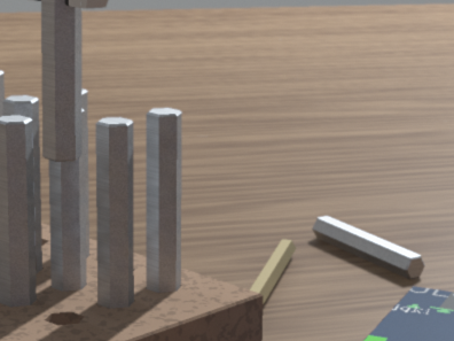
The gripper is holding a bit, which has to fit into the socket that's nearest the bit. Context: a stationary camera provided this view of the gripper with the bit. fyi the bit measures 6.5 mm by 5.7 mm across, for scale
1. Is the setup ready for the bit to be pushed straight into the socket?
Yes. It's lined up and straight, so push it straight in.
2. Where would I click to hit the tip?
[62, 158]
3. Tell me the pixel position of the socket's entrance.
[64, 318]
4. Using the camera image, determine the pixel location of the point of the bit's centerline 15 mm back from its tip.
[61, 68]
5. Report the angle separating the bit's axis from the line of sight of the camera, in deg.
76
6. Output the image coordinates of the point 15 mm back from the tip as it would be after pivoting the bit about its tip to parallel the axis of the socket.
[60, 68]
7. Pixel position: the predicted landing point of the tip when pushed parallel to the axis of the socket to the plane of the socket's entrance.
[65, 318]
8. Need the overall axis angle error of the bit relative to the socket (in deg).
1
